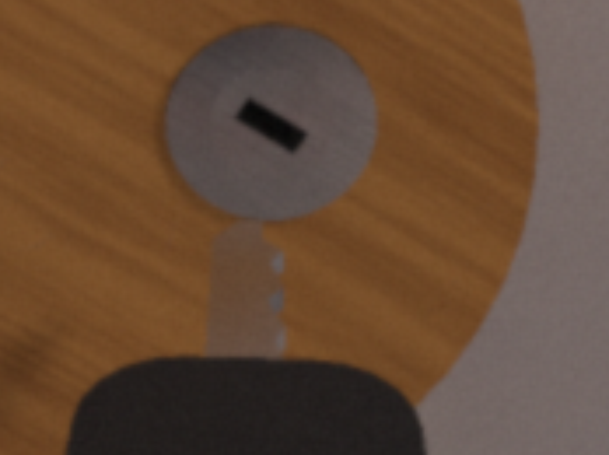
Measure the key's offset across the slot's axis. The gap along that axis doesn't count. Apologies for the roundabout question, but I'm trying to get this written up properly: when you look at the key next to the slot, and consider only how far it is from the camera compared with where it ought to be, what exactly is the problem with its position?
It's too far from the camera
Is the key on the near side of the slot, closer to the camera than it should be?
No
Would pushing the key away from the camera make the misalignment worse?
Yes
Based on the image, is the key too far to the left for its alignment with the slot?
Yes
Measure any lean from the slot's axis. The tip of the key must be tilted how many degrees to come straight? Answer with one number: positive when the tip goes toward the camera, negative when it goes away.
-4.9°
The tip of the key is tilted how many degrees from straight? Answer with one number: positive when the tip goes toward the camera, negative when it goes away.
+4.9°
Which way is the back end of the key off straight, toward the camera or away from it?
Away from the camera, by 4.9°.
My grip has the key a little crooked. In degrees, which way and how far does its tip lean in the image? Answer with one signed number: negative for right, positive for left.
-2.6°
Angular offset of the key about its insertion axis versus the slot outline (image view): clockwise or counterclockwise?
counterclockwise
